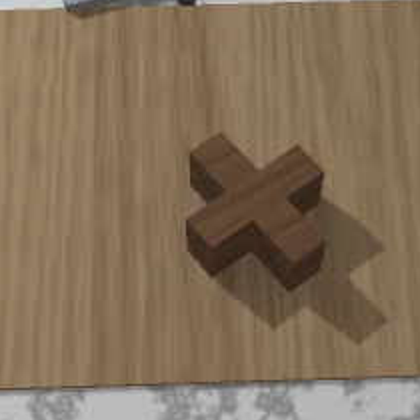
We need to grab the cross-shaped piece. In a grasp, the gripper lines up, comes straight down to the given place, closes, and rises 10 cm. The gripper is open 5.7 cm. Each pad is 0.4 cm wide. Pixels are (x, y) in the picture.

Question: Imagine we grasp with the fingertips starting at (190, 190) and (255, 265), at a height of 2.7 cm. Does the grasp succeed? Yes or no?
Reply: Yes
